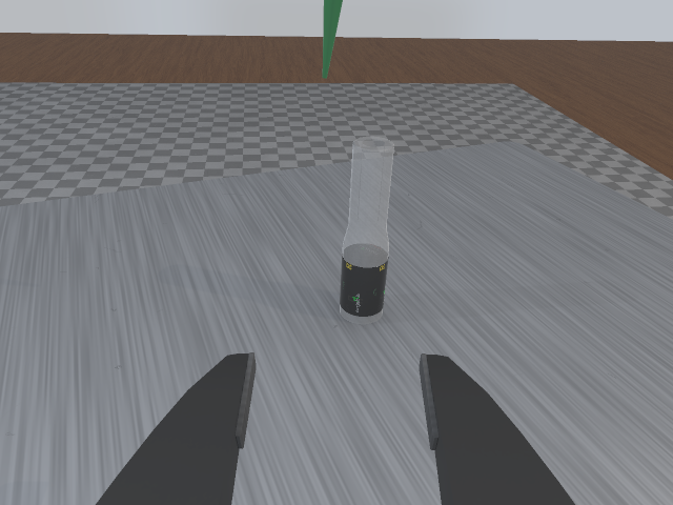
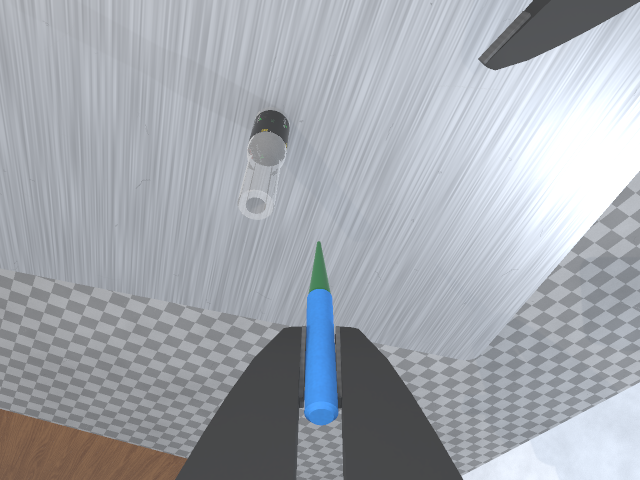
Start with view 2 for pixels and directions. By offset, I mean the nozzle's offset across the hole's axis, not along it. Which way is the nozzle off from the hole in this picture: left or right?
right
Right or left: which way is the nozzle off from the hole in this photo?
It's off to the right.
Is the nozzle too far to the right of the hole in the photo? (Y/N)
Y
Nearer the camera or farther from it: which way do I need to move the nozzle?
Farther from it.
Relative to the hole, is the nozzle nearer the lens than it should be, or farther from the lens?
Nearer
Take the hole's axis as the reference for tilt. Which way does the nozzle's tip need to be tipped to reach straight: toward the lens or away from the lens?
Toward the lens, by 9°.
